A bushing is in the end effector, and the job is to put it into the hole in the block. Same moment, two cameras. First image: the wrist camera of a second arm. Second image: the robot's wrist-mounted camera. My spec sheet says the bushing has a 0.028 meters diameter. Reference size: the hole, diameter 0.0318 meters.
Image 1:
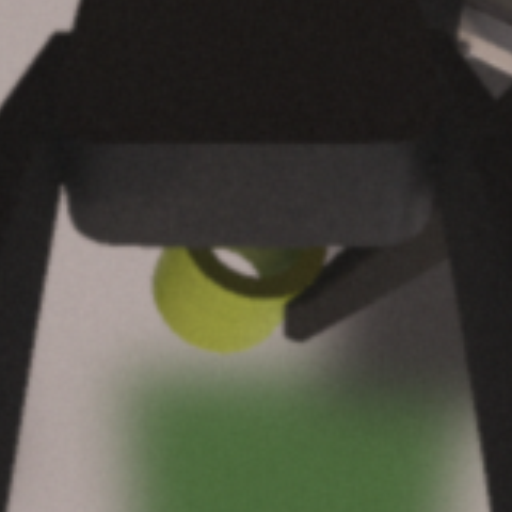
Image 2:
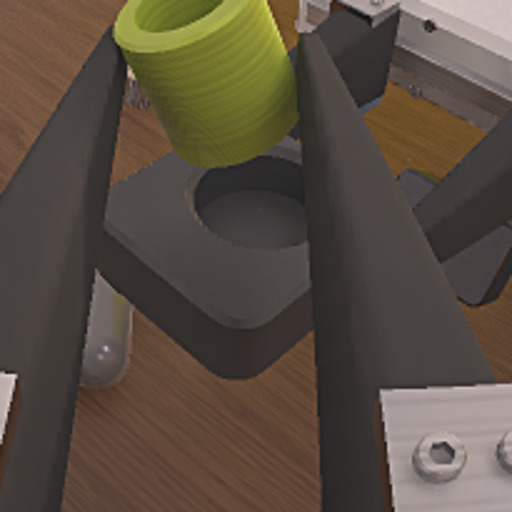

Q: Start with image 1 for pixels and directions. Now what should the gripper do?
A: Swing the bushing's rear end 15 degrees right and 17 degrees closer to the camera, pivoting on its leading end. Shift the bushing 12 mm closer to the camera. Then push it straight in.
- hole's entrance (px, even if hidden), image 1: (252, 151)
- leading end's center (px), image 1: (255, 228)
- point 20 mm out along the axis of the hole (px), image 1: (252, 242)
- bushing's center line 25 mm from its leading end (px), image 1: (222, 283)
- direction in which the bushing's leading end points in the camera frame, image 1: [0.23, -0.61, -0.76]
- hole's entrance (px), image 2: (262, 192)
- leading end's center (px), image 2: (236, 116)
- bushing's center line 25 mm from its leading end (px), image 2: (189, 15)
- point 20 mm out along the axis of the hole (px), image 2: (269, 124)
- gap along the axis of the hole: 28 mm
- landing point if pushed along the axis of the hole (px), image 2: (229, 218)
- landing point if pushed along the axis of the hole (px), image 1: (256, 105)
